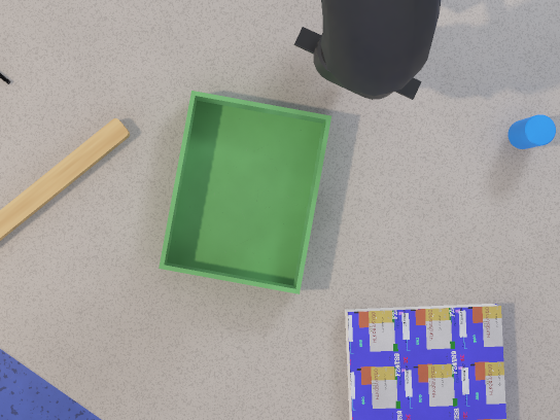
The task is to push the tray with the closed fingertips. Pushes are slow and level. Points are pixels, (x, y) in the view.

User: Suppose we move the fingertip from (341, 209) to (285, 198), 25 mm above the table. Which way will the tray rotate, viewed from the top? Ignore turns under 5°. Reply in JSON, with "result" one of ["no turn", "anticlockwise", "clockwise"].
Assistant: {"result": "no turn"}
